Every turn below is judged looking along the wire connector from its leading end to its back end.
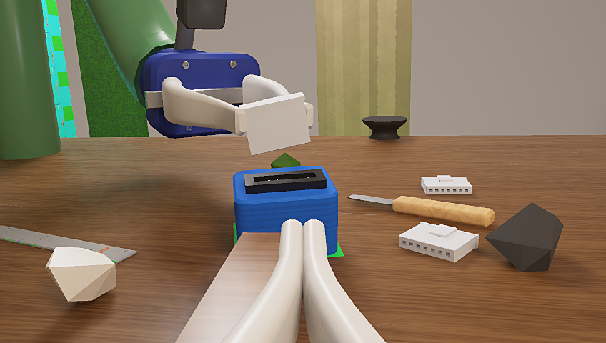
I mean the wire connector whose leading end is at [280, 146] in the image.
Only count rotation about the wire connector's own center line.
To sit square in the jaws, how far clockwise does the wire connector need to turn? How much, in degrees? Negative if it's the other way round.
+17

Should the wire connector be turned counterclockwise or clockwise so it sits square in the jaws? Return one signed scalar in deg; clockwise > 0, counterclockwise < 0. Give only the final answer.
+17
